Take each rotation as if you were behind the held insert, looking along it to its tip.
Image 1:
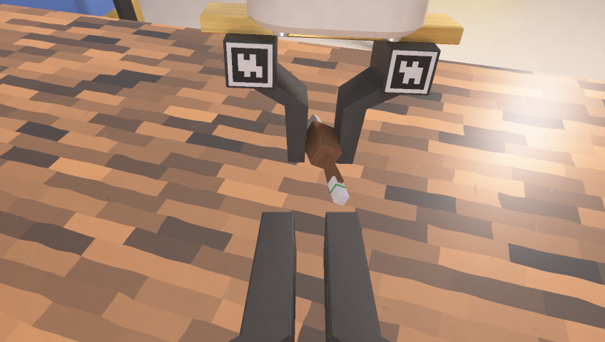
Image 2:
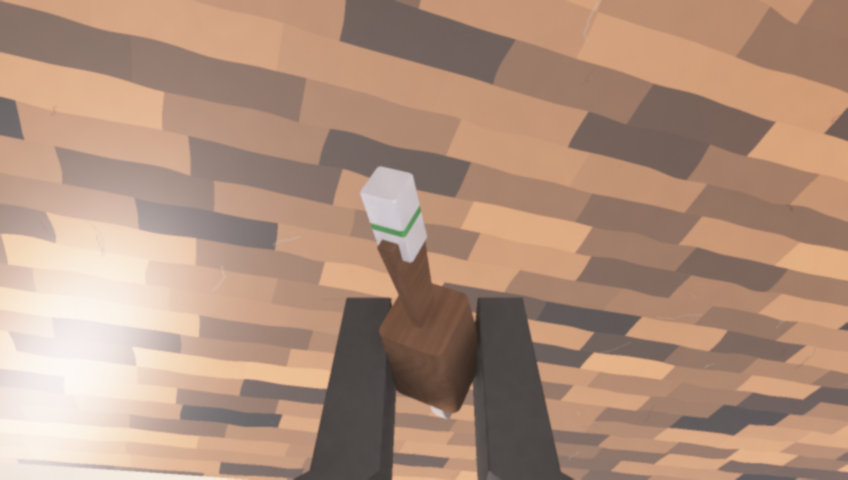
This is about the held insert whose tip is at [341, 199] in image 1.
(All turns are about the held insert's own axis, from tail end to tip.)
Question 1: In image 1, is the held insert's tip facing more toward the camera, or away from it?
Toward
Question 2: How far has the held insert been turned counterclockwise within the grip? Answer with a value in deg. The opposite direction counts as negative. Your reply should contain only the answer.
+25
